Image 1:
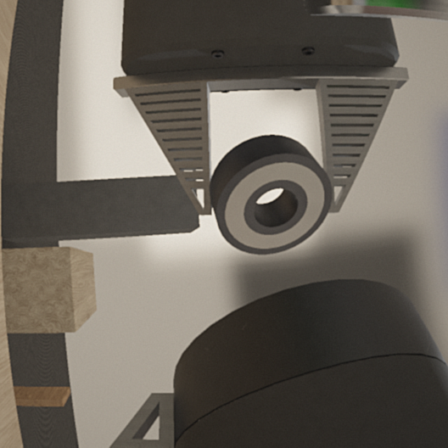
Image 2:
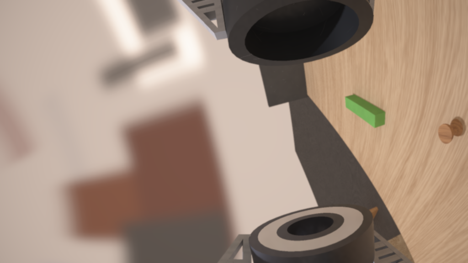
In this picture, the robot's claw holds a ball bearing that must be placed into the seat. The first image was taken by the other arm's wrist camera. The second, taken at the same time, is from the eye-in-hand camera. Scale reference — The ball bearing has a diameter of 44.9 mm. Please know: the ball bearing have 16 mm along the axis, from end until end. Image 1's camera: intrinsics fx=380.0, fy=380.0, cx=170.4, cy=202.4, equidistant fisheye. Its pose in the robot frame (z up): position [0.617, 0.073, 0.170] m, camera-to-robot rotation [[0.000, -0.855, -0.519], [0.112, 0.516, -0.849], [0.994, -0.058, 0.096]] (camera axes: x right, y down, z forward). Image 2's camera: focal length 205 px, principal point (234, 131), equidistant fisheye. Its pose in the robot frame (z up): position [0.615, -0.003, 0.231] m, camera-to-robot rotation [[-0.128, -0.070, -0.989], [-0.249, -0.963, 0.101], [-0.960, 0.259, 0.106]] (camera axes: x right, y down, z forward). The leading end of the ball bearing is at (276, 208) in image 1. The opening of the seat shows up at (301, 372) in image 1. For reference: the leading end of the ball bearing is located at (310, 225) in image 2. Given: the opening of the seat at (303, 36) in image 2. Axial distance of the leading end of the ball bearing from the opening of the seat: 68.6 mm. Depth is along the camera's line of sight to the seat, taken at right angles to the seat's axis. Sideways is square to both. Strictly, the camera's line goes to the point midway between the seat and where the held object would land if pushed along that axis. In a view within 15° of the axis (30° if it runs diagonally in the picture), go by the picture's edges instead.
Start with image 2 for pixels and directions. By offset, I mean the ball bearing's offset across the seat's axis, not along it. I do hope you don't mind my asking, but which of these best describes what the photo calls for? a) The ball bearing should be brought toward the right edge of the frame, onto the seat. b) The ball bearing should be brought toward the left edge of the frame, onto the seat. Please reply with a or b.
a

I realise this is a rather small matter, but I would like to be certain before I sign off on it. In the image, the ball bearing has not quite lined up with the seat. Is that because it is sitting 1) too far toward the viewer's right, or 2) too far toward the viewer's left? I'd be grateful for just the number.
2

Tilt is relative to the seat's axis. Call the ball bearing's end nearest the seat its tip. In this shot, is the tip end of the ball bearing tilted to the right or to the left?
It's tilted to the left.

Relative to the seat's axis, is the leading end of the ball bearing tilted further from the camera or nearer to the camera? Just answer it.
further

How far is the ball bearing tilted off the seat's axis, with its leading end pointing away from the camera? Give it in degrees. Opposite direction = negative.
2.2
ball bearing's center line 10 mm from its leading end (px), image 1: (268, 193)
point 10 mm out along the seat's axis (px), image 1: (292, 338)
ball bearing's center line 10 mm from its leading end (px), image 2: (313, 248)
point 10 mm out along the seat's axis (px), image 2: (310, 60)
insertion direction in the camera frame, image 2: [-0.14, -0.99, 0.09]
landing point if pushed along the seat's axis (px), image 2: (280, 39)
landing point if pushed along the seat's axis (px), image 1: (338, 367)

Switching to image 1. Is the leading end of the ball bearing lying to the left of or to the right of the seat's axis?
right

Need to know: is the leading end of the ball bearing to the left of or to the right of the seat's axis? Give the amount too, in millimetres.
8.2 mm right
